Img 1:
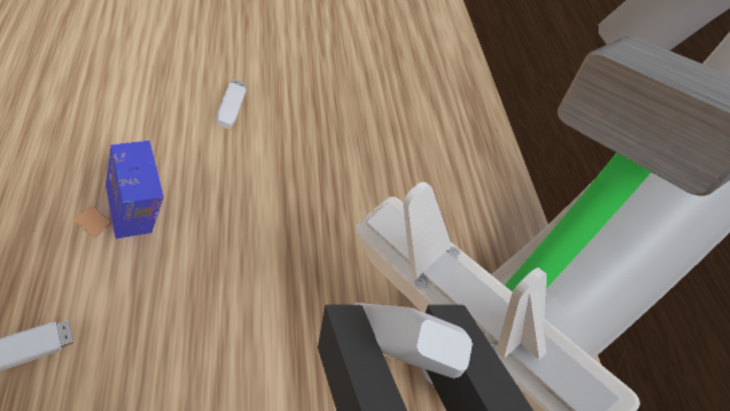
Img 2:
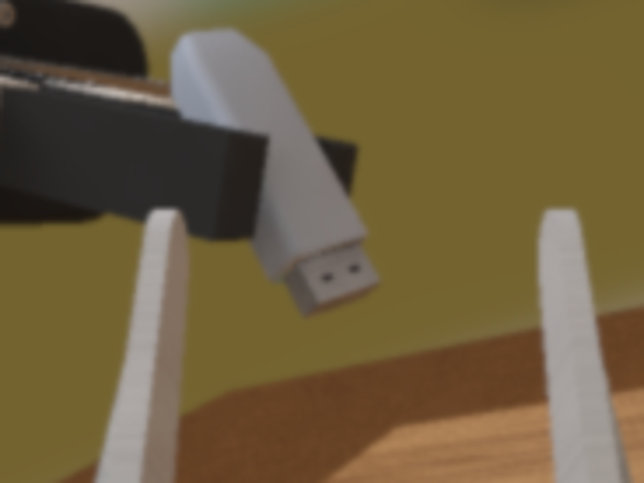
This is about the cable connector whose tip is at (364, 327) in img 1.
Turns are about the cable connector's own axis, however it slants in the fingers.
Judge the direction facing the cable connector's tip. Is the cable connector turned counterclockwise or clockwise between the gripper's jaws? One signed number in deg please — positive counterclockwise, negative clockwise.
22
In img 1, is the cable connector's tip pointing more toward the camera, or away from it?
away
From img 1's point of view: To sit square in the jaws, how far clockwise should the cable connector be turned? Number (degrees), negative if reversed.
-22
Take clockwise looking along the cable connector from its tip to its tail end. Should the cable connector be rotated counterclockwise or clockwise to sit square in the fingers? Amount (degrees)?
clockwise, 22°
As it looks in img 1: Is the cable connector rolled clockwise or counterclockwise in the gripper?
clockwise
